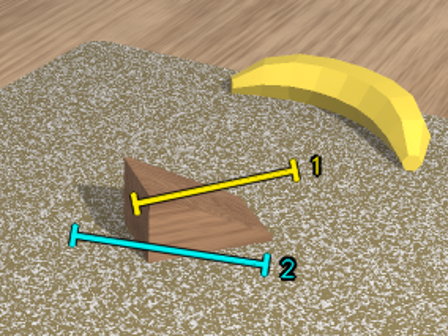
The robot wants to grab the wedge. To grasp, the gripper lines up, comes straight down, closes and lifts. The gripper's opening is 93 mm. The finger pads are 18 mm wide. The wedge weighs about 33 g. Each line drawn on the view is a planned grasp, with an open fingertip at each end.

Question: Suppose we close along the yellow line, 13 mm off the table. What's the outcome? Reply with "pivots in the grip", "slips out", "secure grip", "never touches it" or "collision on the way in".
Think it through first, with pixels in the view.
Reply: Open fingertips: (135, 203) and (294, 170)
Way in: a finger hits the wedge at (124, 157).
Answer: collision on the way in
